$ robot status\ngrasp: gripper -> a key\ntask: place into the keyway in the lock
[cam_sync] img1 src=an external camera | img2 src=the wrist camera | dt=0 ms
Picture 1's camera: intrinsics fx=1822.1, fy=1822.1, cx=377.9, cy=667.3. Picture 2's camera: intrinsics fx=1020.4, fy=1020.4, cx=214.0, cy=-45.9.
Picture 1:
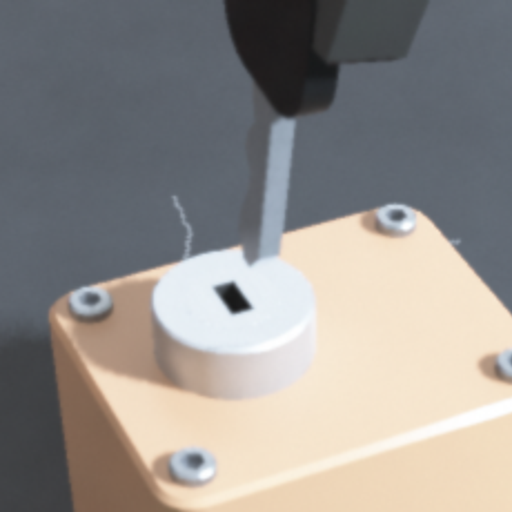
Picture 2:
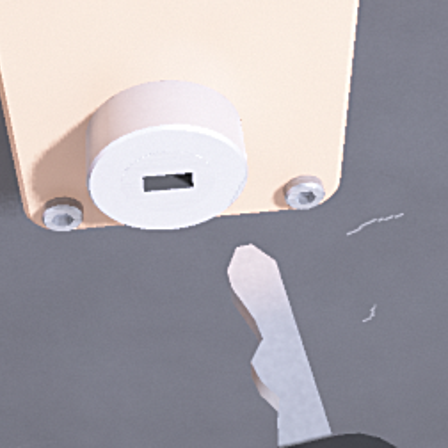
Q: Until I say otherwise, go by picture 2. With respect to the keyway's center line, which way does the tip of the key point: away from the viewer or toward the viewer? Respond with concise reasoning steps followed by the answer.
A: If it were straight, the key would be seen about 56° from end-on
It's seen about 54° from end-on
Its tail end leans 56 - 54 = 2° toward the viewer, so its tip points away from the viewer
Answer: away
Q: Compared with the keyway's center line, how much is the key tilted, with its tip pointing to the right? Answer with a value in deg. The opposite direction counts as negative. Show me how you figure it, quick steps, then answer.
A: Tip at (244, 253)
20 mm back along its center line: (290, 407)
If it were straight, that would be at (268, 416)
The difference has a component of 22.7 px to the right
At about 9.57 px/mm, that's 22.7 / 9.57 = 2.4 mm
Its tail end leans asin(2.4 / 20) = 7° that way, so its tip points to the left
Answer: -7
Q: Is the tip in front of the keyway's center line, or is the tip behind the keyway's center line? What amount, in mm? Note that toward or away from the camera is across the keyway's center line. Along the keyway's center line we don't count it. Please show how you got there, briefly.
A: Picture 2: tip at (244, 253), keyway at (168, 181)
Picture 1: tip at (256, 260), keyway at (232, 298)
Let g be the gap along the axis, d the offset away from picture 2's camera, and s the offset to the right in picture 2
s ≈ 8.3 mm
In picture 2 it looks 9.2 mm out along the axis: 0.78 g + 0.62 d - 0.02 s = 9.2
In picture 1 it looks 3.0 mm across the axis (right is positive): -0.9 d + 0.43 s = 3.0
Solving: g = 11.5 mm, d = 0.6 mm
Answer: behind, 0.6 mm
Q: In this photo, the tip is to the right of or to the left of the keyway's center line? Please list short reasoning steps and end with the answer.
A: Tip at (244, 253), keyway at (168, 181)
Gap along the axis ≈ 11.4 mm
Pushed straight in, it lands at (233, 177)
Its miss has a component of 65.1 px to the right
Scale that way ≈ 7.82 px/mm
Offset = 65.1 / 7.82 = 8.3 mm
Answer: right
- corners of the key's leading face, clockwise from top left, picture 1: (243, 258), (264, 253), (270, 262), (249, 268)
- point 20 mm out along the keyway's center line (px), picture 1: (227, 160)
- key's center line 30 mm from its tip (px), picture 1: (277, 42)
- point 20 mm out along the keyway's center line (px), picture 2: (180, 323)
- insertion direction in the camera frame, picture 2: [-0.10, -0.63, 0.77]
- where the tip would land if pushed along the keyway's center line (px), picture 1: (258, 336)
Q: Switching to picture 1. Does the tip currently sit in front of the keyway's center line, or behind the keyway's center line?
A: in front
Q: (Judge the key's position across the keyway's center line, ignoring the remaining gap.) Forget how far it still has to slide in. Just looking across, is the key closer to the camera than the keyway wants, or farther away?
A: closer
